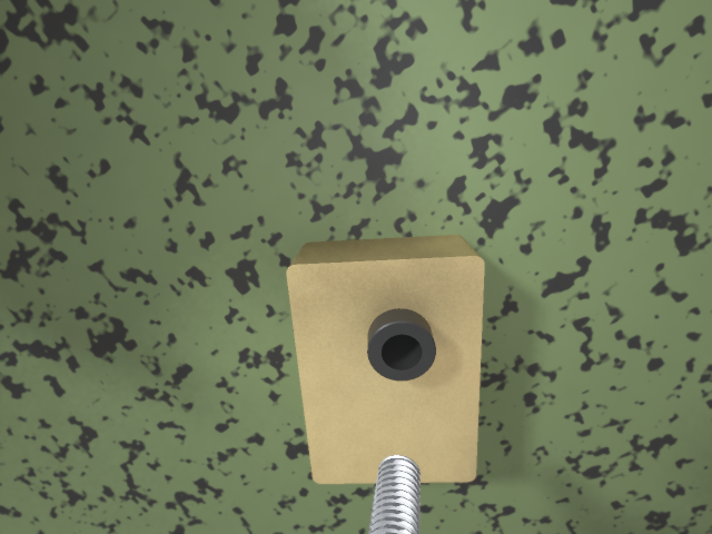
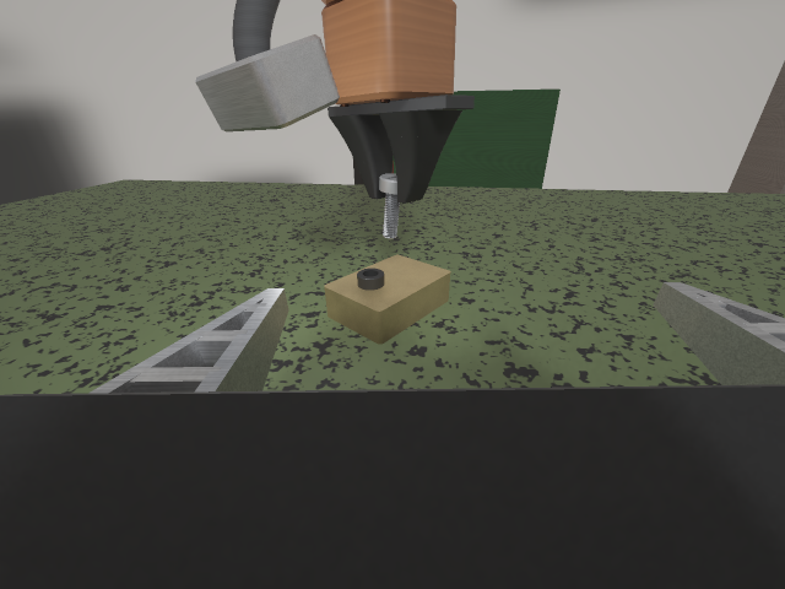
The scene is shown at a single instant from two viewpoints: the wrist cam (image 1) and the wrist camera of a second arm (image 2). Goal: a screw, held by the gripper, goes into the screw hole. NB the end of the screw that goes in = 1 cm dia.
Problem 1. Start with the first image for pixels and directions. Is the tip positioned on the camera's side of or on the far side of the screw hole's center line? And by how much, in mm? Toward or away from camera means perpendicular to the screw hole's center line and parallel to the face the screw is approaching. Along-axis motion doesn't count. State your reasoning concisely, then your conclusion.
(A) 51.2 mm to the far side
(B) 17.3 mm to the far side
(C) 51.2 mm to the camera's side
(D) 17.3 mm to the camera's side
The first image: tip at [399, 470], screw hole at [401, 352]
The second image: tip at [389, 236], screw hole at [370, 273]
Let g be the gap along the axis, d the offset away from the first image's camera, and s the offset to the right in the first image
s ≈ -3.5 mm
In the first image it looks 26.5 mm out along the axis: 0.51 g + 0.86 d + 0.03 s = 26.5
In the second image it looks 25.1 mm out along the axis: 0.91 g + 0.3 d + 0.28 s = 25.1
Solving: g = 22.9 mm, d = 17.3 mm
So: B
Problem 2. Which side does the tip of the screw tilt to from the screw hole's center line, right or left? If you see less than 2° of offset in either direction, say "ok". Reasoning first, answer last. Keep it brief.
Tip at [399, 470]
10 mm back along its center line: [396, 509]
If it were straight, that would be at [402, 509]
The difference has a component of 6.2 px left
At about 4.81 px/mm, that's 6.2 / 4.81 = 1.3 mm
Its rear end leans asin(1.3 / 10) = 7° that way, so its tip points right
So: Right
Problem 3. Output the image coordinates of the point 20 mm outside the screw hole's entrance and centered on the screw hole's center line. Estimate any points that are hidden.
[407, 399]
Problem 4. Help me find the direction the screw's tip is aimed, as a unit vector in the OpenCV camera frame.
[0.17, -0.31, 0.93]
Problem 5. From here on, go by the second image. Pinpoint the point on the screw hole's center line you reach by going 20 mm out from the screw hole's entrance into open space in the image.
[369, 245]
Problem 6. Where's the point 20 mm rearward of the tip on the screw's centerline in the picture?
[392, 207]
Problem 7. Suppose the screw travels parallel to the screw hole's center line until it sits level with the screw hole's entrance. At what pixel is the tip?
[390, 266]
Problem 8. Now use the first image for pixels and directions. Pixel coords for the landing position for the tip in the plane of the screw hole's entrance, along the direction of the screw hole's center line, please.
[394, 406]
